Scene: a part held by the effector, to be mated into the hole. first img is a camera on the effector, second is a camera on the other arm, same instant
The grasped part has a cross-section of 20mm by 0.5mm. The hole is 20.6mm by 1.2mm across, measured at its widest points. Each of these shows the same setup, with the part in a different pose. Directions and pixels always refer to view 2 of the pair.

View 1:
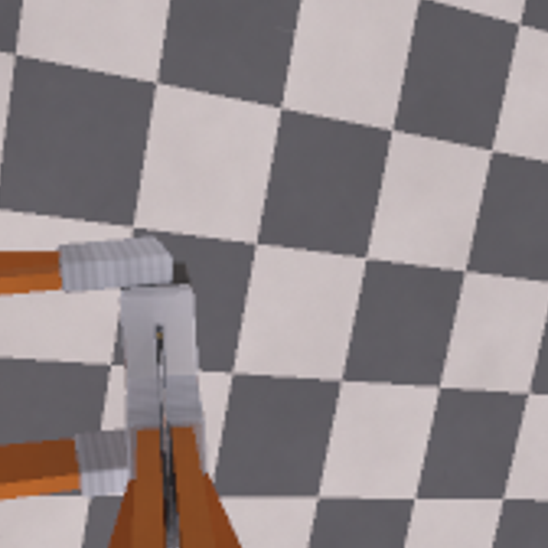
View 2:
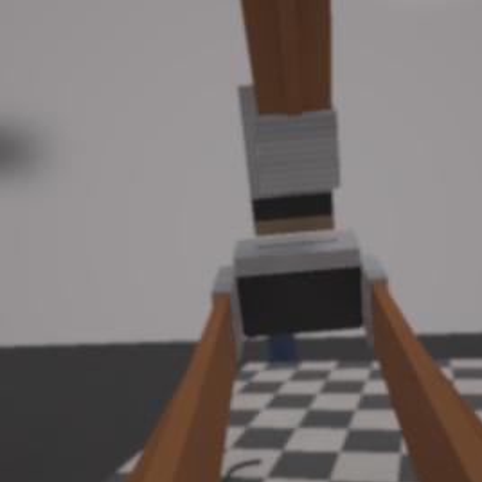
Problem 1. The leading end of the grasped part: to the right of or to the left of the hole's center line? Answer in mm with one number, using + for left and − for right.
0.0

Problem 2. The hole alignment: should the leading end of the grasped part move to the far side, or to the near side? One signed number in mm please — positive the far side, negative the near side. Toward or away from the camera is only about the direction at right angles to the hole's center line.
0.0

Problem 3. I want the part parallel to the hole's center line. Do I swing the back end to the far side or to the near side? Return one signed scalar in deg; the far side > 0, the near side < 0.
0.0

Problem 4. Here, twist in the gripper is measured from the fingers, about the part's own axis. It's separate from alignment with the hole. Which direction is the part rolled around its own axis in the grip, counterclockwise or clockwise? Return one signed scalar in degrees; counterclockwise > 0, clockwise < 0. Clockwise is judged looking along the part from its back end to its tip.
0.0
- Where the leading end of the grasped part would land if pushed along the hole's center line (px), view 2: x=295, y=243

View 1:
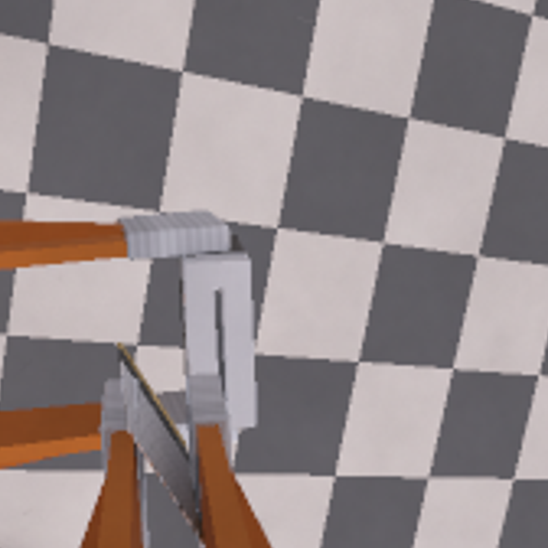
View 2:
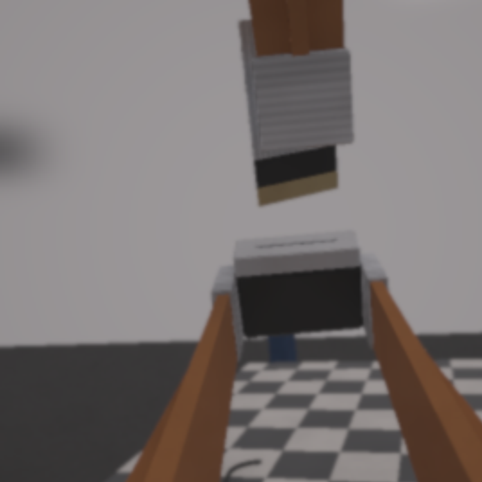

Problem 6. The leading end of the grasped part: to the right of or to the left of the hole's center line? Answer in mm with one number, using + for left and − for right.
-1.9

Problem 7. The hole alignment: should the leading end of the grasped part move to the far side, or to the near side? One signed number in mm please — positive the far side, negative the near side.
+12.2

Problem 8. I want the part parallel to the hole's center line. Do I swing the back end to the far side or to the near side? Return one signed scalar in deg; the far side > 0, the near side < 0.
-2.8

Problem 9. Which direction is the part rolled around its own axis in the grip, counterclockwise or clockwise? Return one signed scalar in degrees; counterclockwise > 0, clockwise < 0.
+27.4
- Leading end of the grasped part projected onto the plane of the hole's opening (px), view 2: x=305, y=263
